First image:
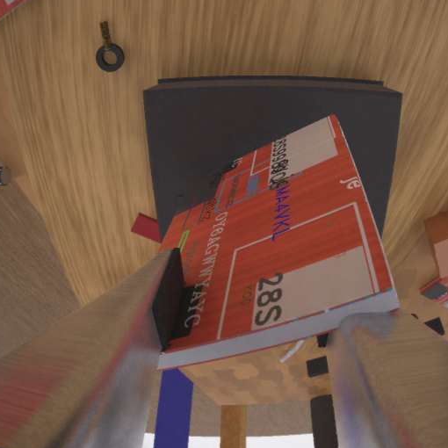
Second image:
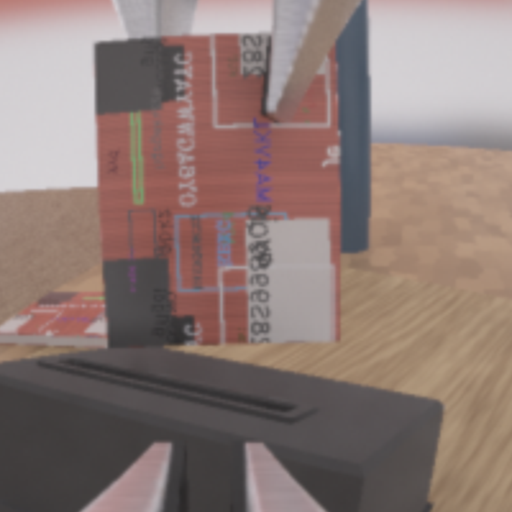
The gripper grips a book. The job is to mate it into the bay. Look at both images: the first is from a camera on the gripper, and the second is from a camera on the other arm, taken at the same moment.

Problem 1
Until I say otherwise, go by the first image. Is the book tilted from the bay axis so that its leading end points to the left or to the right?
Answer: Right
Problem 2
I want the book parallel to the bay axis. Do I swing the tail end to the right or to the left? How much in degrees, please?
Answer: Right, 5°
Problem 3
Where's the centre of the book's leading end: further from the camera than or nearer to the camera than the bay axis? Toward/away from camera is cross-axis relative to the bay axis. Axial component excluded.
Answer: Nearer
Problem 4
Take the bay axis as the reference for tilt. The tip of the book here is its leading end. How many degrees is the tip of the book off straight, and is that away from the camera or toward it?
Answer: 7°, toward the camera
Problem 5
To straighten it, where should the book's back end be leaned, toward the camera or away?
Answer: It should be leaned toward the camera.
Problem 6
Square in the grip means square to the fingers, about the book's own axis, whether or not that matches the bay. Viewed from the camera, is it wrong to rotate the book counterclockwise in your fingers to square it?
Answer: Yes
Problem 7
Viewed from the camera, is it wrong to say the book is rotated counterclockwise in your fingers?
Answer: No
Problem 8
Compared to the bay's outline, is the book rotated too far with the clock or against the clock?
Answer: against
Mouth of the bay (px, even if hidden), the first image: [261, 212]
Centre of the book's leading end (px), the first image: [260, 156]
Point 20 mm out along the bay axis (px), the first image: [262, 232]
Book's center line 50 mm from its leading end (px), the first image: [249, 224]
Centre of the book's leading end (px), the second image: [223, 342]
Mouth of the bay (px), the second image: [166, 381]
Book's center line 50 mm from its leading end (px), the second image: [218, 181]
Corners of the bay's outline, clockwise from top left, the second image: [55, 361], [76, 358], [298, 405], [283, 411]
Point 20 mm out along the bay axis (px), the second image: [172, 309]
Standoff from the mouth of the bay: 8.5 mm
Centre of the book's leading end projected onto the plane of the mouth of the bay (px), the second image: [221, 369]
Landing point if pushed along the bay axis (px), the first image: [260, 151]
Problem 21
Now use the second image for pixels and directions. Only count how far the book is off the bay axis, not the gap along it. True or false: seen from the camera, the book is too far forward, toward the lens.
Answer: False
